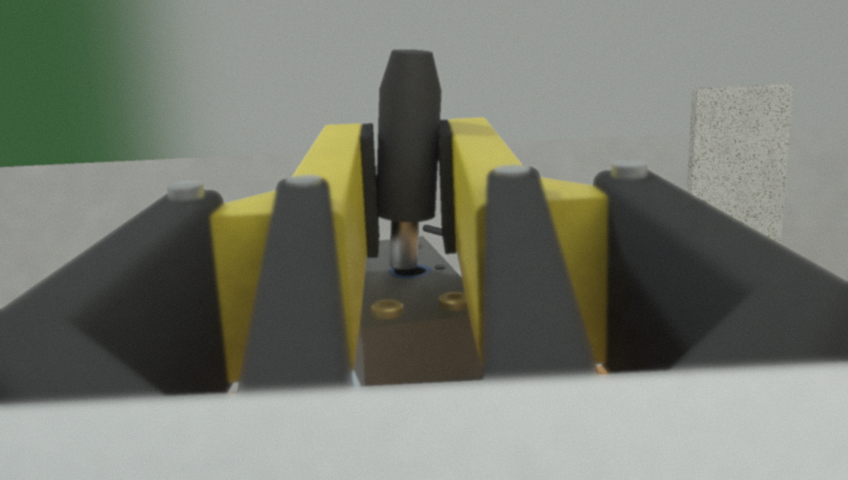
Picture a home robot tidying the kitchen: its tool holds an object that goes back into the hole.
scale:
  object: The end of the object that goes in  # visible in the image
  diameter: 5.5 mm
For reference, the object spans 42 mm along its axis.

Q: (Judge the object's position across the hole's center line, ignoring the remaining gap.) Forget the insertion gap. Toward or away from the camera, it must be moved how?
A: Toward the camera
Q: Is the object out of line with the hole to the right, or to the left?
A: left
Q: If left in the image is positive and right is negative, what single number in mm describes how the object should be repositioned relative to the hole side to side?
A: -1.4 mm
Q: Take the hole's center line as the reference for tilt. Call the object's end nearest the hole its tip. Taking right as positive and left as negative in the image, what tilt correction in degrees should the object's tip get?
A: 4.1°
